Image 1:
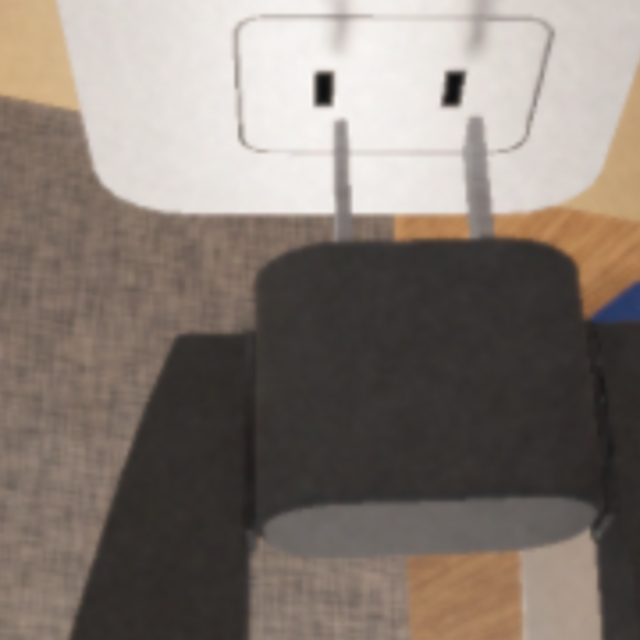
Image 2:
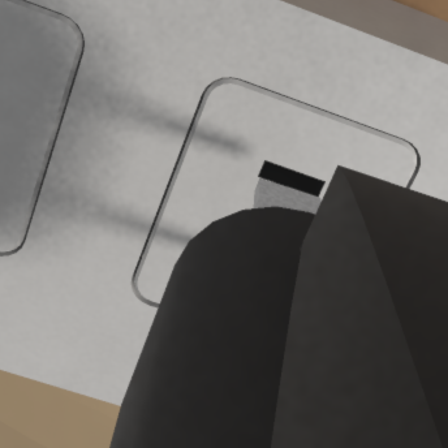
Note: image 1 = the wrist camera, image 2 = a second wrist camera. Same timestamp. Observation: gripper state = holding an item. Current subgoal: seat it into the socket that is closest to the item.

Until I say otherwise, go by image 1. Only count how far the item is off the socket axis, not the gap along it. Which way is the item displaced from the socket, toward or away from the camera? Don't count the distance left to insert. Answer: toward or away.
toward

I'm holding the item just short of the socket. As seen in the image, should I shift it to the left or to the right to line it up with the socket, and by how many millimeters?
To the left, 1.5 mm

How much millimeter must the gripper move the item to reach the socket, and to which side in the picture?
1.5 mm to the left
